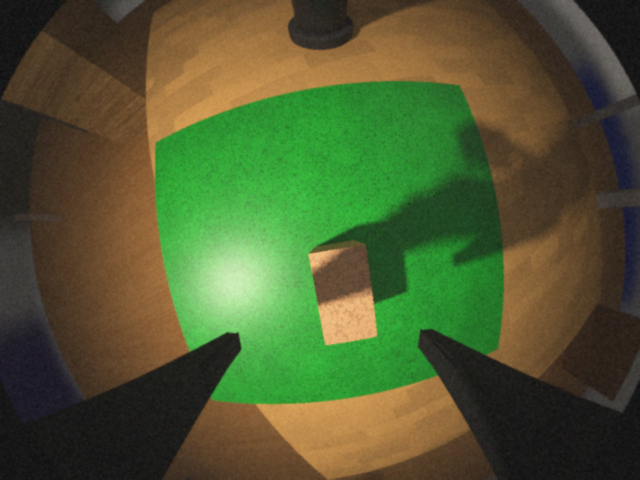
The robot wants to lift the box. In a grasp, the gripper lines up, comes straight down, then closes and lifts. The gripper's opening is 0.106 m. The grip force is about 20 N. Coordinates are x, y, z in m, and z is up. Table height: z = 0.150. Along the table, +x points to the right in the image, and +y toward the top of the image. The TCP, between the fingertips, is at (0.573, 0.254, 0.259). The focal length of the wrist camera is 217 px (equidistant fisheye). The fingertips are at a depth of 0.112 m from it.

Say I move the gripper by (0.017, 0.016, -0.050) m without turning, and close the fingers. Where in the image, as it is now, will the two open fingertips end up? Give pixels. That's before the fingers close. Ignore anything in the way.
(282, 294) and (416, 289)

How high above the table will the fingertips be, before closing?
0.059 m

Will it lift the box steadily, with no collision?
Yes.

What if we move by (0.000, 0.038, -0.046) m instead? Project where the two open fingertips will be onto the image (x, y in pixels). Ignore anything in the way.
(259, 267) and (399, 264)

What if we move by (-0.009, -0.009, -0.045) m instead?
(252, 323) and (385, 322)

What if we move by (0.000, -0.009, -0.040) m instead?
(260, 327) and (398, 325)

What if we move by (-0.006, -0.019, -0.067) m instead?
(264, 324) and (381, 323)

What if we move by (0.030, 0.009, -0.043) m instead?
(299, 306) and (433, 299)

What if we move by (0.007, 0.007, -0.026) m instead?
(262, 316) and (415, 312)

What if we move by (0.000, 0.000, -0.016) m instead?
(248, 330) and (410, 327)

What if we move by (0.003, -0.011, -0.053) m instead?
(268, 323) and (396, 321)
